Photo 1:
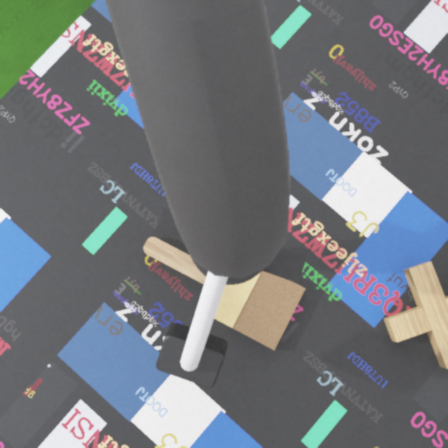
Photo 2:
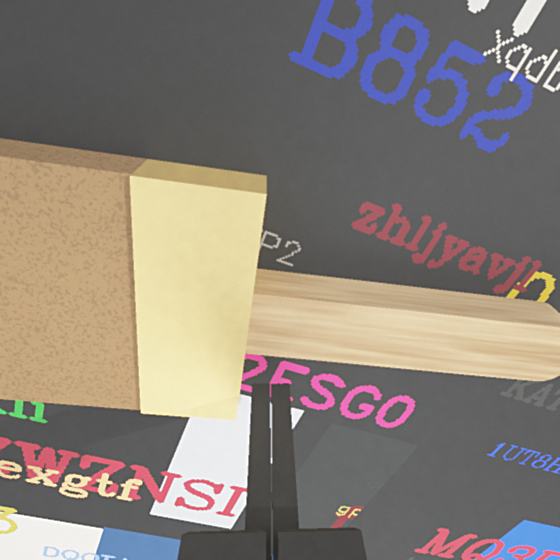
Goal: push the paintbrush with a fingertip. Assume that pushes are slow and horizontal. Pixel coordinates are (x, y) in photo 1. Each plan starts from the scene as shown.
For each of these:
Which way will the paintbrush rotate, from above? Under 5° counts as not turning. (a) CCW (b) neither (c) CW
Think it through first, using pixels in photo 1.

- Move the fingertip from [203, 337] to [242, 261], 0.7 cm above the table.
Center of mass: [234, 289]
Looking along the push, its line passes 0.5 cm left of the center of mass.
Pushing on the left turns it clockwise.
Answer: c

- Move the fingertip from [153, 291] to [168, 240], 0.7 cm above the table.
Center of mass: [234, 289]
Looking along the push, its line passes 7.5 cm left of the center of mass.
Pushing on the left turns it clockwise.
Answer: c

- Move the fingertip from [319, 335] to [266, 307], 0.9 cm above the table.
Center of mass: [234, 289]
The line of the push goes through the center of mass.
That leaves almost no lever to turn it.
Answer: b
